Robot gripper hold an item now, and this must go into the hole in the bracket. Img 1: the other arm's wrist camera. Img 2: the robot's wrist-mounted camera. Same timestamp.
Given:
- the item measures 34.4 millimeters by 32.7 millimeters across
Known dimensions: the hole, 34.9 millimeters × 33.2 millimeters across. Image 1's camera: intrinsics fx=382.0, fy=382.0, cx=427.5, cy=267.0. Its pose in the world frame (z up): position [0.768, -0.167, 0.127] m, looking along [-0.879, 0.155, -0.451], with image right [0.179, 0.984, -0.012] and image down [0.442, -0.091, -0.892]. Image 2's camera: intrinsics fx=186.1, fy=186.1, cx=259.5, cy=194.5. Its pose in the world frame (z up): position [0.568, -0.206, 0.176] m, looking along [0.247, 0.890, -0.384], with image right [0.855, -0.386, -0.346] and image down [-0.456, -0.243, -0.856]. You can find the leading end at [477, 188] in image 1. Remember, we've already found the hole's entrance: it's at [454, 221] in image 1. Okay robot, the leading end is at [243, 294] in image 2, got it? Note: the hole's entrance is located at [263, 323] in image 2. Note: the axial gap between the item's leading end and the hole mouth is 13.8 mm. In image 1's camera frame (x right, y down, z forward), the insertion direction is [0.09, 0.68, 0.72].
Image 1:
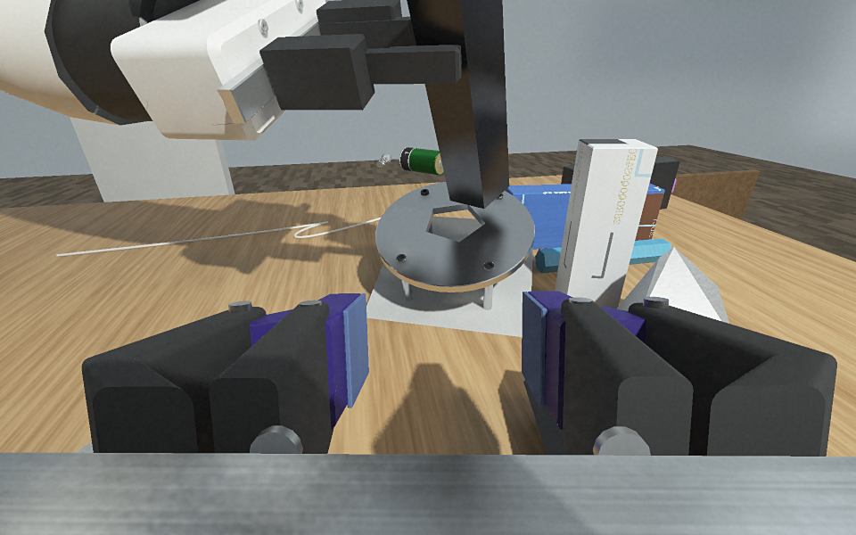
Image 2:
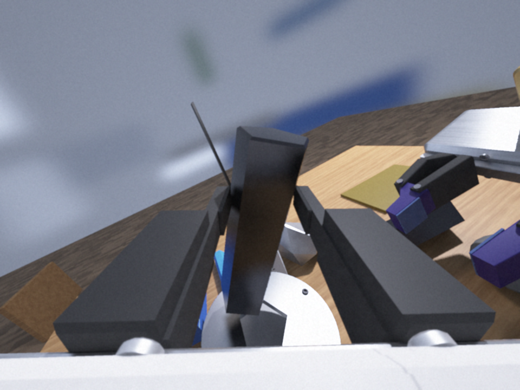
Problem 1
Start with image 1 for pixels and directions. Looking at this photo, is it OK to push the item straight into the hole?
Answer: Not yet. Swing the item's tail end 6 degrees right and 9 degrees away from the camera, pivoting on its leading end. Shift the item 14.1 mm left and 12.3 mm toward the camera. Then push it straight in.
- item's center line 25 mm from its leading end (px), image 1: [473, 153]
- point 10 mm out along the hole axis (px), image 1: [453, 207]
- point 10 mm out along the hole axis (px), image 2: [264, 313]
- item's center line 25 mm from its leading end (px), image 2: [248, 270]
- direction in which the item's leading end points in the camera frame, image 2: [-0.16, 0.87, 0.47]
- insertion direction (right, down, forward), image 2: [0.00, 0.92, 0.40]
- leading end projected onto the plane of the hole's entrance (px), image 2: [244, 307]
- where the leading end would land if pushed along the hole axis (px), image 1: [477, 207]

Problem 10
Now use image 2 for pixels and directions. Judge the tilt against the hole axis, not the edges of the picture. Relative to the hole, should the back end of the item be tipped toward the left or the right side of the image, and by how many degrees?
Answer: Toward the left side, 9 degrees

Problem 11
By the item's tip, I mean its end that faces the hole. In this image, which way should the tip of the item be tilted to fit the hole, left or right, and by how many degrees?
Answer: Right, 9 degrees
